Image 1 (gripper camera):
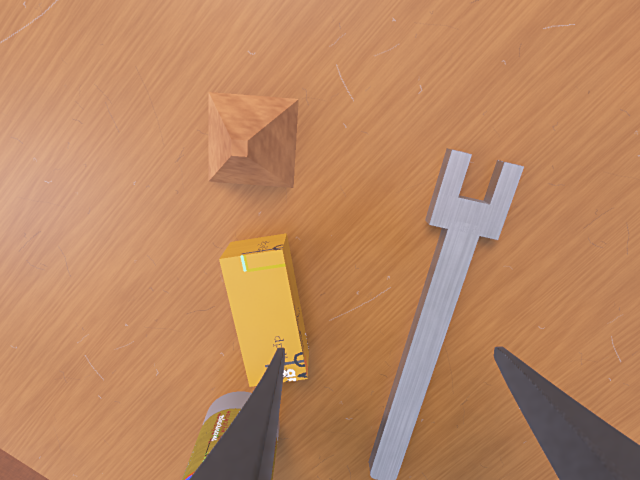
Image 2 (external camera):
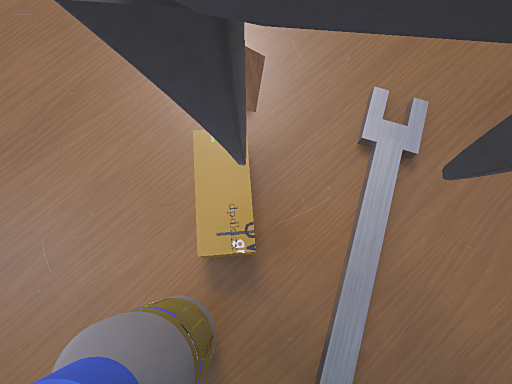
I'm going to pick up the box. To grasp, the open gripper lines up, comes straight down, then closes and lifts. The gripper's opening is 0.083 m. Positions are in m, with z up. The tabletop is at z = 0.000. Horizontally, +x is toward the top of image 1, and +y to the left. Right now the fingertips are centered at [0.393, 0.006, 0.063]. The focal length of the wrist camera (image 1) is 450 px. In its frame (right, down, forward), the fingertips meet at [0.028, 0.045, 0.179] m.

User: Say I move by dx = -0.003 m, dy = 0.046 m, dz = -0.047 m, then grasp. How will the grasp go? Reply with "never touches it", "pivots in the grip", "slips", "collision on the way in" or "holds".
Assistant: holds

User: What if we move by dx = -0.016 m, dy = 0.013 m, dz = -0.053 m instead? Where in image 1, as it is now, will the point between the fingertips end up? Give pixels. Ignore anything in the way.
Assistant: [348, 324]

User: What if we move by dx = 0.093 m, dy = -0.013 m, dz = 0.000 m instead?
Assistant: [441, 107]

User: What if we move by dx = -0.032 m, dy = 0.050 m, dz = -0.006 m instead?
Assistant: [269, 410]

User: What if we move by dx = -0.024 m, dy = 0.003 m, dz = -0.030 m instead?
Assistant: [371, 364]

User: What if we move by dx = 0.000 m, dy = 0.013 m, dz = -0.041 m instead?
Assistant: [351, 306]

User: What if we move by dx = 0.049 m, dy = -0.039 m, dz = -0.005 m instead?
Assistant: [497, 230]

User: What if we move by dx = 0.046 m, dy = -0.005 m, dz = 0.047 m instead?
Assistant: [440, 291]
